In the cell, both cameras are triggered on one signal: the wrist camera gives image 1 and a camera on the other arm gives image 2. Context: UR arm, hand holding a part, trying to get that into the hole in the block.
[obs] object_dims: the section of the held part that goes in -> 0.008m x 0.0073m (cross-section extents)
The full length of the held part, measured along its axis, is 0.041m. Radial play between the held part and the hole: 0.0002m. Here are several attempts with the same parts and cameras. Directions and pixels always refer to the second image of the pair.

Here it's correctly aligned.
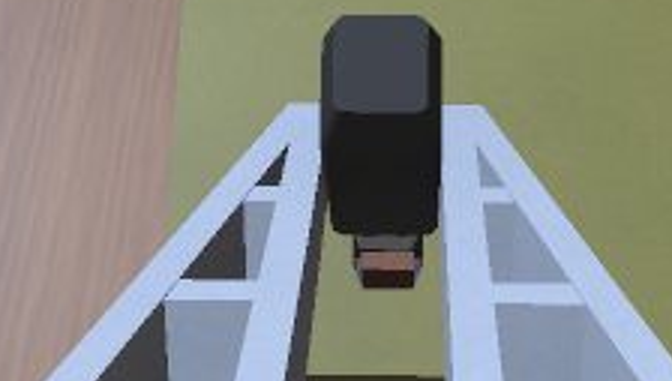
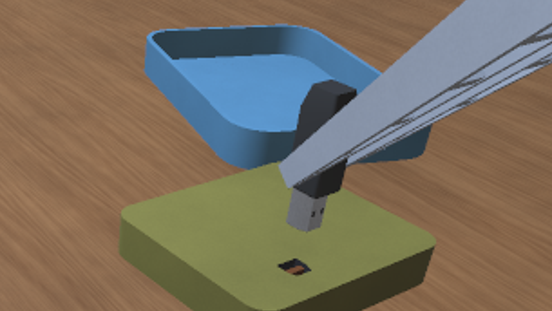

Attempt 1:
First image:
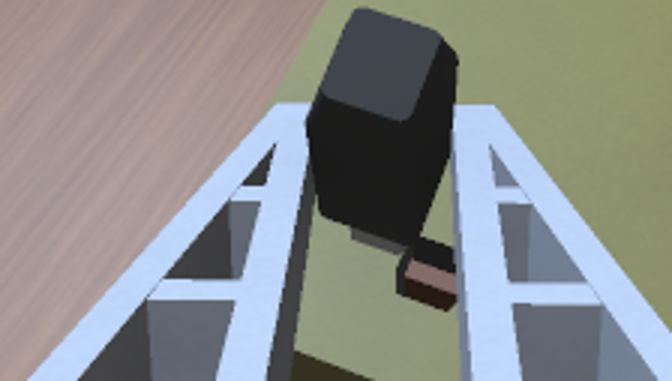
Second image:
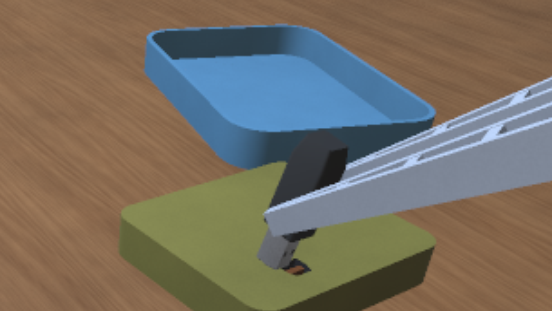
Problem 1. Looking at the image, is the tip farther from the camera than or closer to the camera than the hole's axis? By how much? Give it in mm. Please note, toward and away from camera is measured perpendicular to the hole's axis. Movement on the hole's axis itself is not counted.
closer, 3 mm

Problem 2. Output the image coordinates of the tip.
[273, 261]

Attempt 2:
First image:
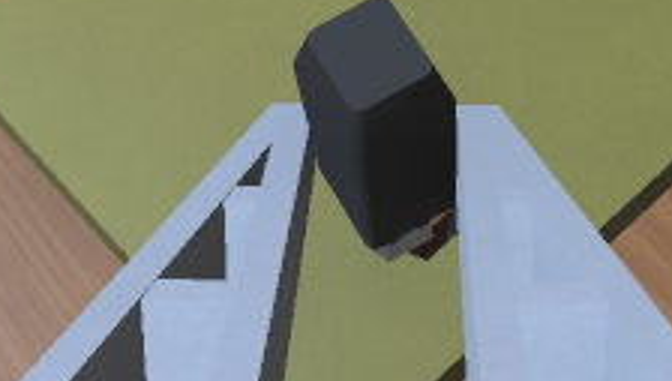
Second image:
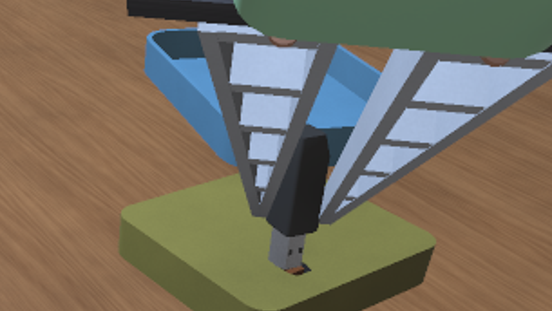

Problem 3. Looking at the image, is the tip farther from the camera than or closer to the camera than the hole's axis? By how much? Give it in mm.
closer, 2 mm

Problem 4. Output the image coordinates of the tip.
[286, 263]

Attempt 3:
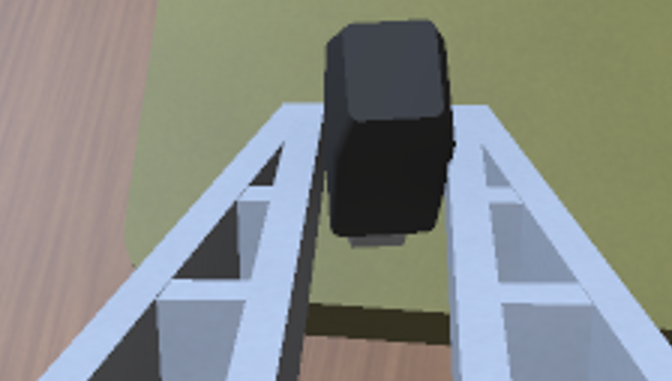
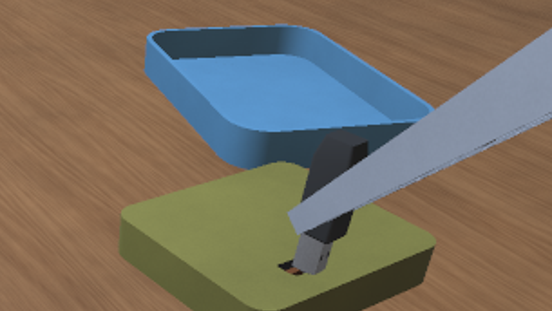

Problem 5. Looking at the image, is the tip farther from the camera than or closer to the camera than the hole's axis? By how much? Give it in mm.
closer, 2 mm

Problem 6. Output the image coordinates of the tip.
[309, 267]
